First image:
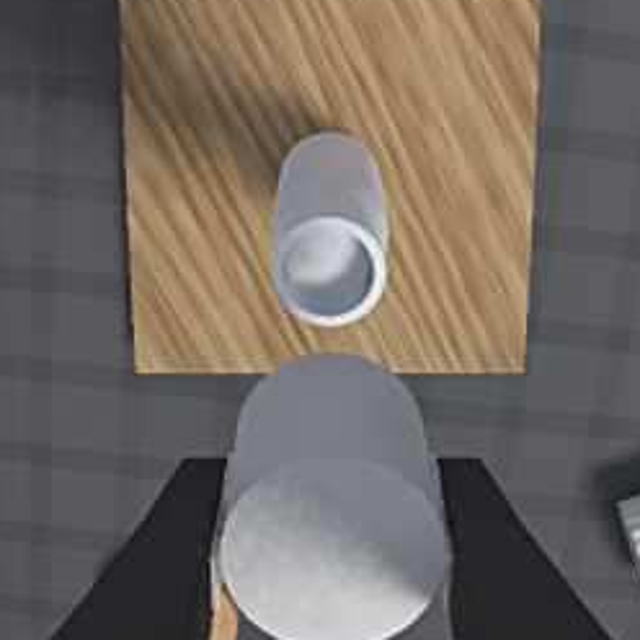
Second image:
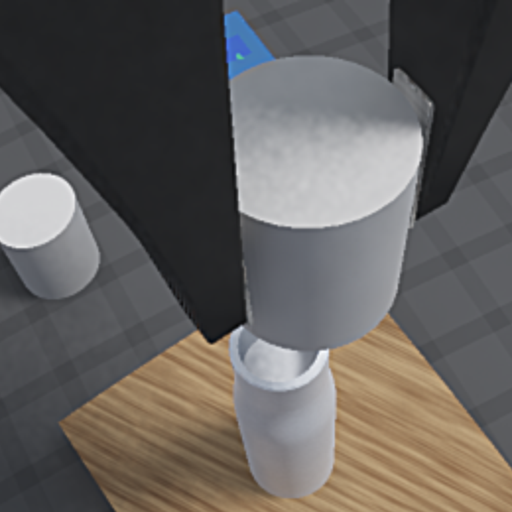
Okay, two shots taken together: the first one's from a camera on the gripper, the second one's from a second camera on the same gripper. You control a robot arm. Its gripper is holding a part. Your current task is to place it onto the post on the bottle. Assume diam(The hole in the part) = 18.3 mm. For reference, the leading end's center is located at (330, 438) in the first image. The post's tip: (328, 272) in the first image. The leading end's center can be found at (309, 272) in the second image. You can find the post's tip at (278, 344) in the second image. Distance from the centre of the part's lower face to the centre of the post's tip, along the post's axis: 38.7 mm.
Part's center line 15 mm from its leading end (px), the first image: (331, 494)
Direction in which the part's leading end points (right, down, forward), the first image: [0.00, -0.34, 0.94]
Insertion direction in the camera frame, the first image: [0.01, -0.34, 0.94]
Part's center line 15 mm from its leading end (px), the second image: (308, 209)
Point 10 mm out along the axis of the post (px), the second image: (275, 318)
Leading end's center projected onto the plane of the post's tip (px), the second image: (312, 385)
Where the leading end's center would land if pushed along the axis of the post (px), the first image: (331, 333)
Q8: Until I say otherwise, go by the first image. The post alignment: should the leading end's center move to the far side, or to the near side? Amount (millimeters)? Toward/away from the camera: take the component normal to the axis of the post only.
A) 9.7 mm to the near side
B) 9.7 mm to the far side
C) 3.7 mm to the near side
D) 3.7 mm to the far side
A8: A
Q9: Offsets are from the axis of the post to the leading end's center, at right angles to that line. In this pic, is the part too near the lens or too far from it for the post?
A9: Too far
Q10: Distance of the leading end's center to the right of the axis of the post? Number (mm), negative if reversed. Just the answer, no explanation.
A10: 0.4
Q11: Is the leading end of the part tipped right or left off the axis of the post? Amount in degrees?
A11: 1° left
